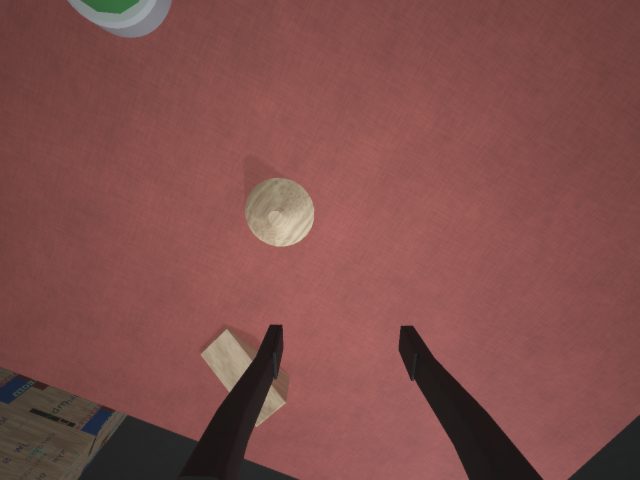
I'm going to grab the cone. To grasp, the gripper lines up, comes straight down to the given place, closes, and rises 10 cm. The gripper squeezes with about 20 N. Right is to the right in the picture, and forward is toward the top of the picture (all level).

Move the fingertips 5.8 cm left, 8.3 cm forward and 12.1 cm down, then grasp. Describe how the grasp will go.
The fingers miss it, and close on air.

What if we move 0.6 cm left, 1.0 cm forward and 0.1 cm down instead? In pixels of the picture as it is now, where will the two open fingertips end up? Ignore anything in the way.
(272, 322) and (390, 322)

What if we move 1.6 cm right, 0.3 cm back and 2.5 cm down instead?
(310, 318) and (411, 319)

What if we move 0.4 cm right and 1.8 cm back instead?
(290, 360) and (402, 361)

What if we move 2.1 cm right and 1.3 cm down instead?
(317, 324) and (425, 325)

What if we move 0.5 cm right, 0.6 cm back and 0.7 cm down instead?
(291, 337) and (402, 338)

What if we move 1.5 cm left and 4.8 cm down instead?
(273, 299) and (364, 299)

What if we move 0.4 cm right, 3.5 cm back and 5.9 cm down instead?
(298, 328) and (381, 329)

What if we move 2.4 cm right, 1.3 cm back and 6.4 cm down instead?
(321, 303) and (405, 303)
